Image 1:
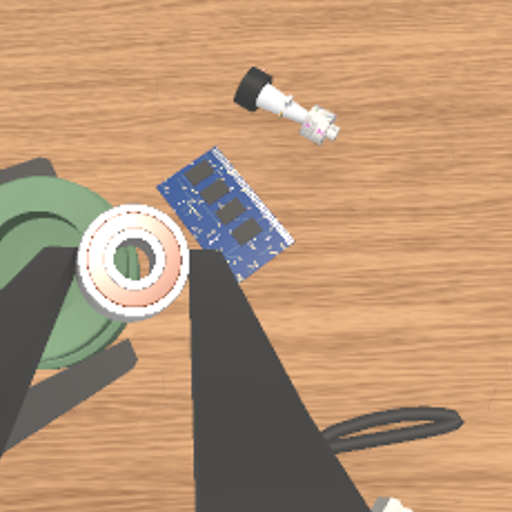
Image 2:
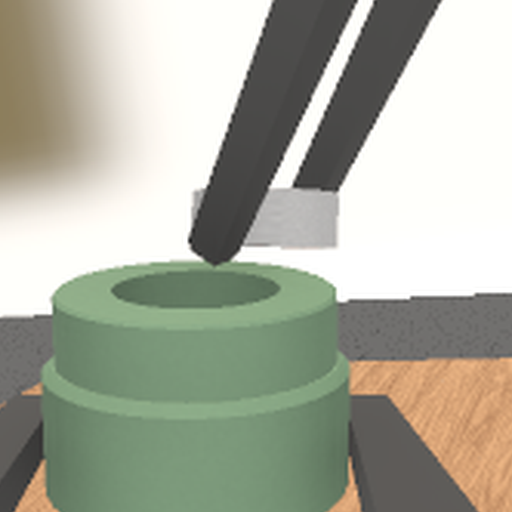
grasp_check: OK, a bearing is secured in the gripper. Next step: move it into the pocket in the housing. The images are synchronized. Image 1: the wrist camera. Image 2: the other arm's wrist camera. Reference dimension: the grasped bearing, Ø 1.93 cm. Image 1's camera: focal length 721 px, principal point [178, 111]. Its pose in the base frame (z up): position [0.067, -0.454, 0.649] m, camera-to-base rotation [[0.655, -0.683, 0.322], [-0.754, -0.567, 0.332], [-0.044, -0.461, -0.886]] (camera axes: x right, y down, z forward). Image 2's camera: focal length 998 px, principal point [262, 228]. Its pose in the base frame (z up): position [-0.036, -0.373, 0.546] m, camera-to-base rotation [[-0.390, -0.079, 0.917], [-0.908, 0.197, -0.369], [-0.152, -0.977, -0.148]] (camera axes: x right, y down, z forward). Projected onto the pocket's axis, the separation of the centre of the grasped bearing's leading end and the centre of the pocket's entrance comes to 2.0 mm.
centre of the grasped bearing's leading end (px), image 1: [129, 266]
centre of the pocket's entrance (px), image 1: [35, 264]
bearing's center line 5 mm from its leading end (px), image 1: [133, 261]
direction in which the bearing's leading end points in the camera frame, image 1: [-0.19, 0.38, 0.90]
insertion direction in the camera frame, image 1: [0.00, 0.33, 0.94]
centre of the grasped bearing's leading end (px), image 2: [264, 246]
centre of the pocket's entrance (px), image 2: [196, 288]
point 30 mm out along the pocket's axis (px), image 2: [193, 25]
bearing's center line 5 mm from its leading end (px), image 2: [265, 208]
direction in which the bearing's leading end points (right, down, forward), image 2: [-0.02, 1.00, -0.03]
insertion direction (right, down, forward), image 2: [0.00, 0.99, 0.17]
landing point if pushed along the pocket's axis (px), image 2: [264, 261]
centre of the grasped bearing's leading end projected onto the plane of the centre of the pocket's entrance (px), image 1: [130, 267]
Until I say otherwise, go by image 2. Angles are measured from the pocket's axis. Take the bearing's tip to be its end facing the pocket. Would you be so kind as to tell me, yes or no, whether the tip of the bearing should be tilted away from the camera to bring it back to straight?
Yes
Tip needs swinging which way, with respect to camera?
Away from the camera.
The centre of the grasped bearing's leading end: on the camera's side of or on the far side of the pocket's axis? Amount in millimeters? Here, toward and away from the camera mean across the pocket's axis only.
14.9 mm to the far side
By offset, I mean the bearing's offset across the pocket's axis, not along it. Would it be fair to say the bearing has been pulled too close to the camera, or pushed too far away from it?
pushed
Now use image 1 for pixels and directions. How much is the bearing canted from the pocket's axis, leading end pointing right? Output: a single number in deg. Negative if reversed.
-11
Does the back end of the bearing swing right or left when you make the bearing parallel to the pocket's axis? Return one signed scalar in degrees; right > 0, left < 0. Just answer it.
-11
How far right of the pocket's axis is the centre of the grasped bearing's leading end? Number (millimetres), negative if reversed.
17.1
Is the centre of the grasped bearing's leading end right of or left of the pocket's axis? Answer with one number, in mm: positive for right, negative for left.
17.1
